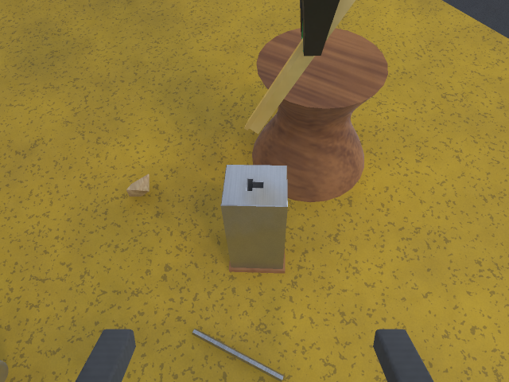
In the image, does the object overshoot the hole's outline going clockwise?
Yes.
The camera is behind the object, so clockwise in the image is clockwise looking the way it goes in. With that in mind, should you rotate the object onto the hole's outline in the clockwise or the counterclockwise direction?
Rotate it in the counterclockwise direction.
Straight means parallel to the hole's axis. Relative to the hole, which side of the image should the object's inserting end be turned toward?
Right
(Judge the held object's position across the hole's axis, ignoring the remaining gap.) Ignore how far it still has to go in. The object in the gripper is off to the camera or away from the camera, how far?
Away from the camera, 16 mm.
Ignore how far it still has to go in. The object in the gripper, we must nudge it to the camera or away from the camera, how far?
To the camera, 16 mm.
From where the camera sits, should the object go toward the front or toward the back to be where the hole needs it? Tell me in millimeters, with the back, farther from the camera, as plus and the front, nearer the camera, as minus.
-16 mm
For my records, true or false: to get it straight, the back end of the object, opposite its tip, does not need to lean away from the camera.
False
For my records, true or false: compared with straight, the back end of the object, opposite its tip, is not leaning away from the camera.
True
